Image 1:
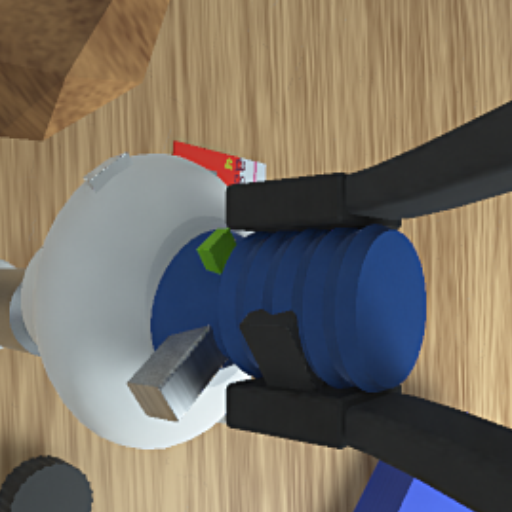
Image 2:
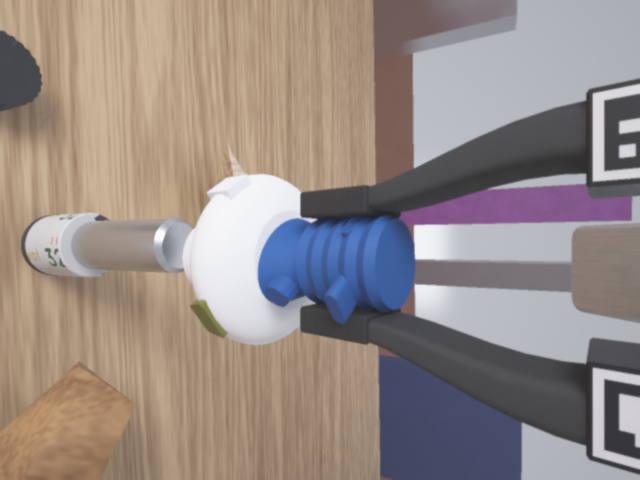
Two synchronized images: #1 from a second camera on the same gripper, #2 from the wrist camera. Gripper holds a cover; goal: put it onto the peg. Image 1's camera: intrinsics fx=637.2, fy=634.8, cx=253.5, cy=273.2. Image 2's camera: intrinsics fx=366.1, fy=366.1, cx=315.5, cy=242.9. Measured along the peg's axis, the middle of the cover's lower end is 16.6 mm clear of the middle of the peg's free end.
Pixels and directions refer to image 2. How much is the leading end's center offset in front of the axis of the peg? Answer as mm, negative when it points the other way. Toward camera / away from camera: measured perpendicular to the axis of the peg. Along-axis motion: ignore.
-2

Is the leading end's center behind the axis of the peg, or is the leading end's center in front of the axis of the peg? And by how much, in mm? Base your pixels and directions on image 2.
2 mm behind

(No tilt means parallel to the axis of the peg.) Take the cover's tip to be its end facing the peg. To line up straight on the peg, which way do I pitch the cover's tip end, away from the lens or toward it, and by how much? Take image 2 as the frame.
Toward the lens, 12°

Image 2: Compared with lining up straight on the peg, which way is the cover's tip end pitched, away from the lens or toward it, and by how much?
Away from the lens, 12°
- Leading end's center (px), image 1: (78, 297)
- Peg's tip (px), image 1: (58, 313)
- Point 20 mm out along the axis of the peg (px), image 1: (94, 317)
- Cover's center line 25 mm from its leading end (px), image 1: (155, 299)
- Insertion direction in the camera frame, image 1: [-0.64, 0.00, 0.77]
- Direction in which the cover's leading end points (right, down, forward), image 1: [-0.79, 0.00, 0.62]
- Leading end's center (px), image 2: (216, 257)
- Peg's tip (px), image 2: (180, 245)
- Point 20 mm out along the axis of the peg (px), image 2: (219, 245)
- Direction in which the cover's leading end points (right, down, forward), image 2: [-0.79, 0.00, 0.62]
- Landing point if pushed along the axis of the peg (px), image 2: (184, 256)
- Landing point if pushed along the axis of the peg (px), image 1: (49, 295)

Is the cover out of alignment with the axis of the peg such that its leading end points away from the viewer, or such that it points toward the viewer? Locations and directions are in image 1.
Toward

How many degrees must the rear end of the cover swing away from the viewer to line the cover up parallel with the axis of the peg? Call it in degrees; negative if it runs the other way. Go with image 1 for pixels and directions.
-12

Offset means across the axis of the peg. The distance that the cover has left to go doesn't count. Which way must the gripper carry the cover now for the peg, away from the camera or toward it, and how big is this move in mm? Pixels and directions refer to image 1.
Away from the camera, 3 mm.

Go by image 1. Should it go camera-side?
No.

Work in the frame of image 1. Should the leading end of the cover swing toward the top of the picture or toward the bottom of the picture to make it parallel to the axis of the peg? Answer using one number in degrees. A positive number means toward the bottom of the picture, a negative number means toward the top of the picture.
-1
